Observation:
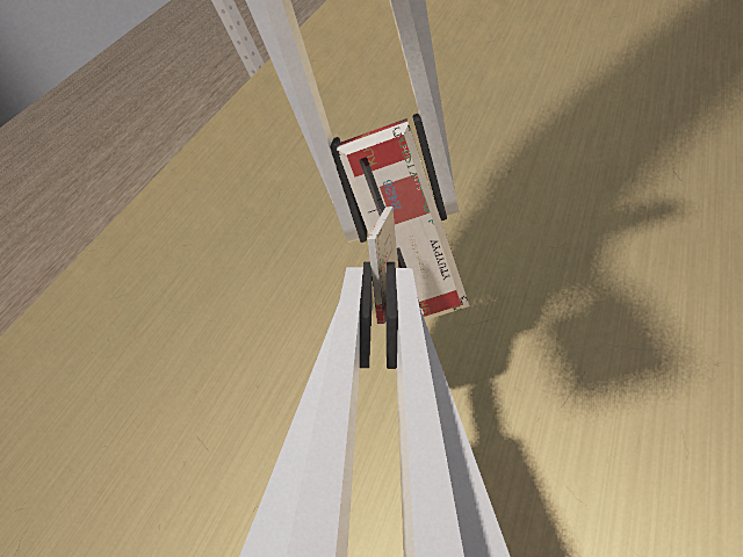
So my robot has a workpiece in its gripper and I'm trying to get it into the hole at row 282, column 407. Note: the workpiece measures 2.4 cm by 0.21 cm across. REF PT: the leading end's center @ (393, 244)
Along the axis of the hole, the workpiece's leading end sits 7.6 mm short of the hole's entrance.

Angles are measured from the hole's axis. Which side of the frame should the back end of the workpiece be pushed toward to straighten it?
Right

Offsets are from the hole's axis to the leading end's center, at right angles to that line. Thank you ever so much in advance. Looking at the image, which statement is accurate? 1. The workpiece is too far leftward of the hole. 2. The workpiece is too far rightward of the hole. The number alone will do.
1

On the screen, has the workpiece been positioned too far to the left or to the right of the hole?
It has been positioned too far to the left.

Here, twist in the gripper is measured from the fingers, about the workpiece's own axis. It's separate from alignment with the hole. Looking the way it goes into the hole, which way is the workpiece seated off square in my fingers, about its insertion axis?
Counterclockwise

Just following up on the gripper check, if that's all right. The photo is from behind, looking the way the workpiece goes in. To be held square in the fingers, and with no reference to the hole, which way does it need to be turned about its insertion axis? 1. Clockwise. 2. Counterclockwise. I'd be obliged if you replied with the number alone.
1

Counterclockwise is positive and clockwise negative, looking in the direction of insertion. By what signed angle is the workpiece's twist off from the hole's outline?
-13.8°

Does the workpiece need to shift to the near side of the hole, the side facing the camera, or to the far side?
far

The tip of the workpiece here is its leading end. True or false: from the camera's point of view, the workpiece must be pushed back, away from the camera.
True

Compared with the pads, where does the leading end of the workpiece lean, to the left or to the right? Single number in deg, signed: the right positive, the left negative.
+8.7

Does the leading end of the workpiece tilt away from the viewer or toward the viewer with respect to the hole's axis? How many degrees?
0.1° toward

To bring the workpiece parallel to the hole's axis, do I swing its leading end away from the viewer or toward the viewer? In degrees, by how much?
0.1° away
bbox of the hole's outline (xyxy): [391, 247, 423, 316]
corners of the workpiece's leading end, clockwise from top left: (385, 206), (392, 206), (399, 280), (393, 281)
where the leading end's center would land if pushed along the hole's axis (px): (392, 237)
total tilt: 8.3°
